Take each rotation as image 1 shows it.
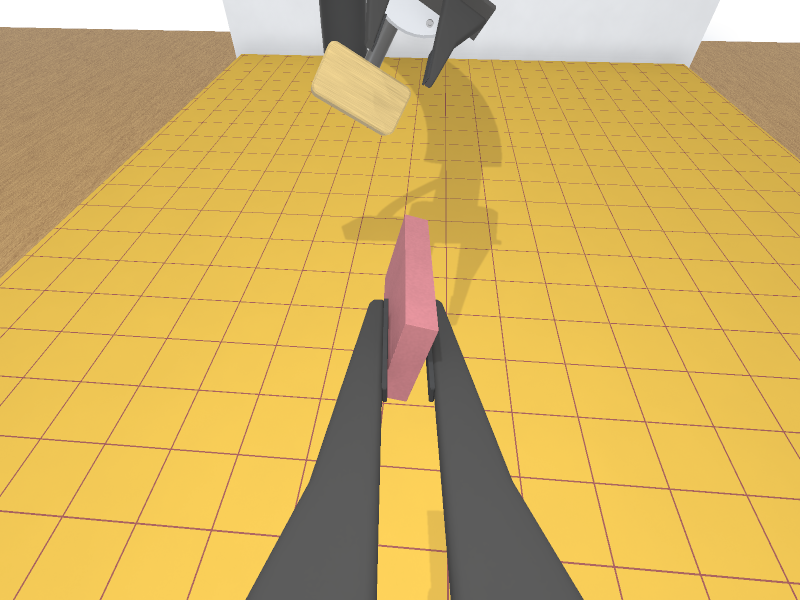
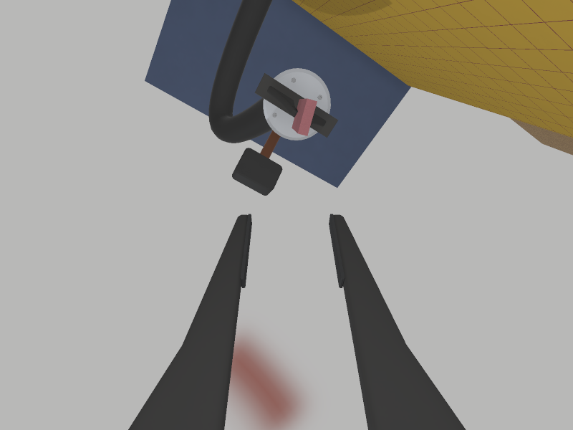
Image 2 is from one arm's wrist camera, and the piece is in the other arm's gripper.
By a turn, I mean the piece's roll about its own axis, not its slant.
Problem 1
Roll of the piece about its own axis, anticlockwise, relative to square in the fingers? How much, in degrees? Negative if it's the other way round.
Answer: -15.4
